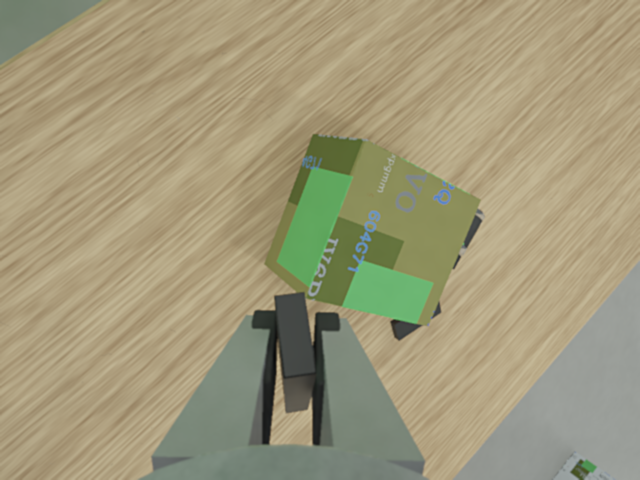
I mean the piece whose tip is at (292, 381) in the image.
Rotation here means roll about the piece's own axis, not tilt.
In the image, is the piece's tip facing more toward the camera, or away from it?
away
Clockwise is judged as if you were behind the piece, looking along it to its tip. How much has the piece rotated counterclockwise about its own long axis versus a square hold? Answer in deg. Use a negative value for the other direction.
+10
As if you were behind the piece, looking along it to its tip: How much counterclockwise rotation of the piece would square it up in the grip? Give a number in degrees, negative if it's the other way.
-10
